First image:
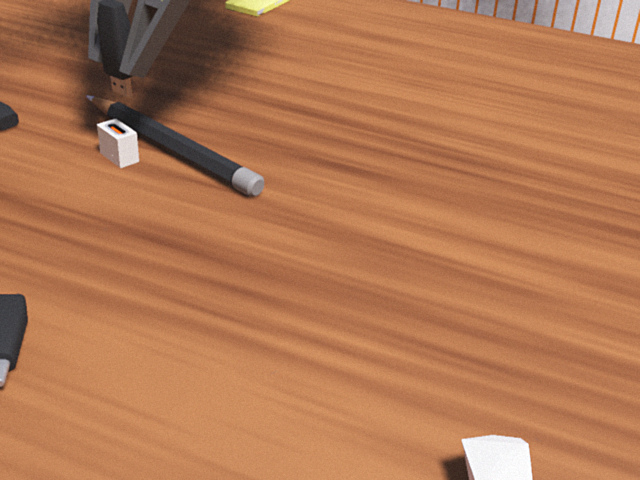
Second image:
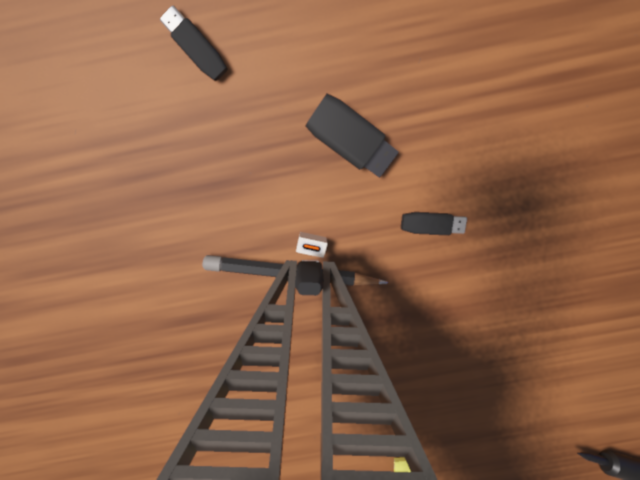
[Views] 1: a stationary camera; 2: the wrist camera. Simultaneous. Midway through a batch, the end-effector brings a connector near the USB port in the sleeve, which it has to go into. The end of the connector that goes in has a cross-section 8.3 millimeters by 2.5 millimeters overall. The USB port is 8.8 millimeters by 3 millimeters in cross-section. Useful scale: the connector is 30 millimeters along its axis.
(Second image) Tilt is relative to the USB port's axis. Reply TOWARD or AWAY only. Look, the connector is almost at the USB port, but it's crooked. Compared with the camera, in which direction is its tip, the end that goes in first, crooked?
AWAY
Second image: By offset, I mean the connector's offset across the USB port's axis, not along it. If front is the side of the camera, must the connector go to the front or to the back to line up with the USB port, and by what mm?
To the front, 3 mm.
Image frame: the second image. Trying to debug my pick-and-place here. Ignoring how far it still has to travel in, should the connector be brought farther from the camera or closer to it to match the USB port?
Closer
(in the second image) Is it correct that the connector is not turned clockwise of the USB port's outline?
Yes
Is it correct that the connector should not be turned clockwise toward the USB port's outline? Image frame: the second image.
No
